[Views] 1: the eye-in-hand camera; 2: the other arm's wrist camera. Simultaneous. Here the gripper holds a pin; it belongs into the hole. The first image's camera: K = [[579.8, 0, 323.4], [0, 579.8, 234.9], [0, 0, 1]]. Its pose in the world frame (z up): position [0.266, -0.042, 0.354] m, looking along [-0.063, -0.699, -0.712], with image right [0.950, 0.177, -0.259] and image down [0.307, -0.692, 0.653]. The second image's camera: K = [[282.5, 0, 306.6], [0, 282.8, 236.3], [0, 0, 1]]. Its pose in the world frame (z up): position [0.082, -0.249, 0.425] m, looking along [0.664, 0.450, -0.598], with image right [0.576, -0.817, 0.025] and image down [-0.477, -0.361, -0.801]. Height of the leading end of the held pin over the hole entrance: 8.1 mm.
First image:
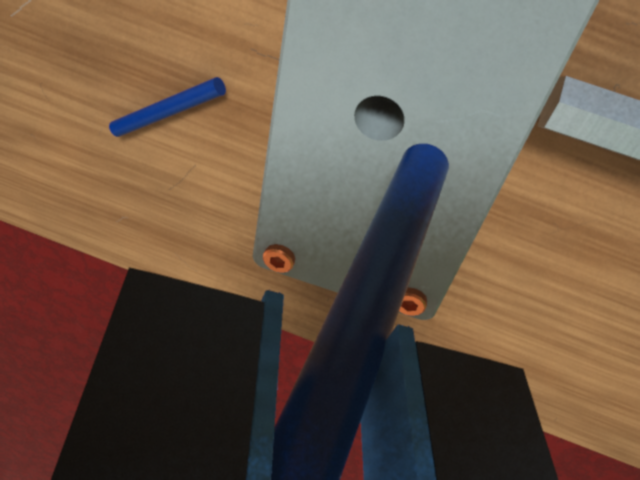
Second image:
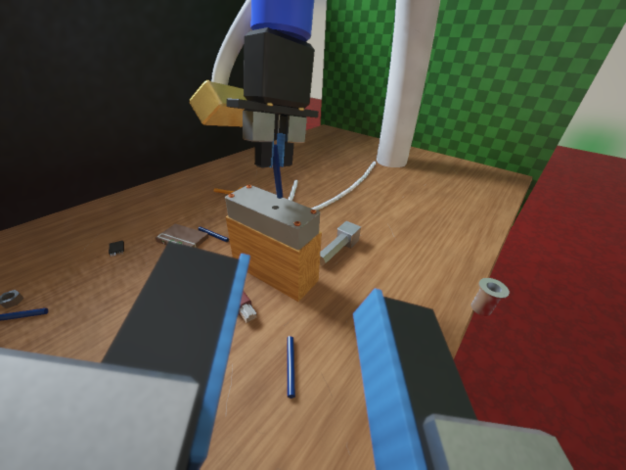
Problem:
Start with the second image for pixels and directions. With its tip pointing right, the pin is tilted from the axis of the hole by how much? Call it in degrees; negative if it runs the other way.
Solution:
4.2
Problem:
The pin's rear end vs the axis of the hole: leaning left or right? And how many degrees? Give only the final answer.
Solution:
left, 4.2°
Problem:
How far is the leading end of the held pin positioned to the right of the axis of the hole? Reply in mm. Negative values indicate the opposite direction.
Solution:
5.0
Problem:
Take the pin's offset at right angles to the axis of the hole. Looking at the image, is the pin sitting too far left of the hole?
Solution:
No
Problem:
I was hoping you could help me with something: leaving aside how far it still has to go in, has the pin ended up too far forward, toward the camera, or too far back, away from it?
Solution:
back
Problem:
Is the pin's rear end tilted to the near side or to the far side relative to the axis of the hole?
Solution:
near side
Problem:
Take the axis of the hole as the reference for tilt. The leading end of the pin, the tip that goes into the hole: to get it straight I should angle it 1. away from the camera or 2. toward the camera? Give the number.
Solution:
2
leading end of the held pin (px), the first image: (425, 164)
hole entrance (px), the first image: (379, 118)
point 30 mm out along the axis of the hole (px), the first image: (326, 258)
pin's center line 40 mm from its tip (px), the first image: (324, 408)
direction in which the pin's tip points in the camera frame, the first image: [0.34, -0.61, 0.72]
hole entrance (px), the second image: (275, 207)
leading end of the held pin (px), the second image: (280, 196)
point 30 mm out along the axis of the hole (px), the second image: (274, 179)
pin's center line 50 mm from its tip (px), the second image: (274, 148)
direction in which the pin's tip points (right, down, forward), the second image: [0.04, 0.76, 0.65]
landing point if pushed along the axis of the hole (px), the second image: (280, 204)
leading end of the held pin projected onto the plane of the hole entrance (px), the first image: (432, 132)
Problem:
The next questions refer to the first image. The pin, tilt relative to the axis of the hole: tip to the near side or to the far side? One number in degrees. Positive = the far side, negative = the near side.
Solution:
1.3
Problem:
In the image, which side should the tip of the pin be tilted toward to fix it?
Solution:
Left
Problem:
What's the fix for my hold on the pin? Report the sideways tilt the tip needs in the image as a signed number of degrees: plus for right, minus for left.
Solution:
-5.1°
